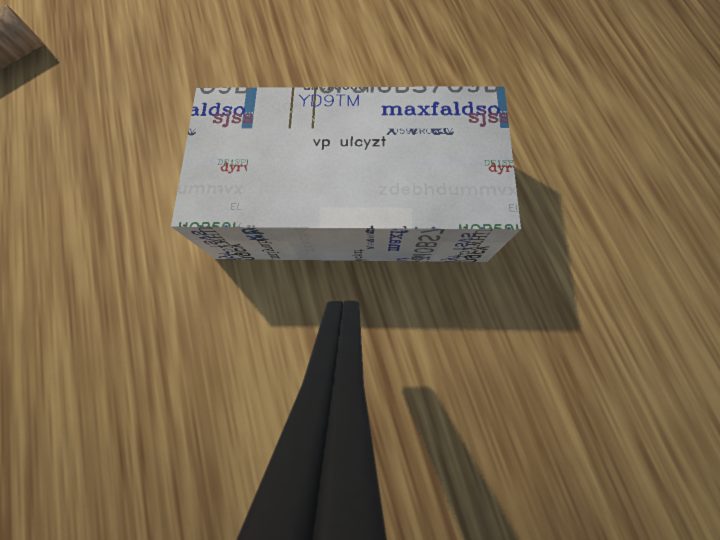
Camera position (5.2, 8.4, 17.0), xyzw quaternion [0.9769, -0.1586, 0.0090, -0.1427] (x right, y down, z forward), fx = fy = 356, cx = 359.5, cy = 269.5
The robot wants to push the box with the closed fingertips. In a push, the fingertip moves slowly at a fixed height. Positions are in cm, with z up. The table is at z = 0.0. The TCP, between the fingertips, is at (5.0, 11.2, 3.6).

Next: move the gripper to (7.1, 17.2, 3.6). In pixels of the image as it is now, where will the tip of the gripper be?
(347, 160)

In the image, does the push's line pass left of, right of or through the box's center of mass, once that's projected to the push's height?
Through it

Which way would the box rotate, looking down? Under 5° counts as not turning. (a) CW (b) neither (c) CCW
b

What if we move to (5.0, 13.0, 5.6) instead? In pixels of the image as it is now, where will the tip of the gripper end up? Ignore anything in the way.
(323, 243)

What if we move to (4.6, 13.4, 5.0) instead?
(312, 243)
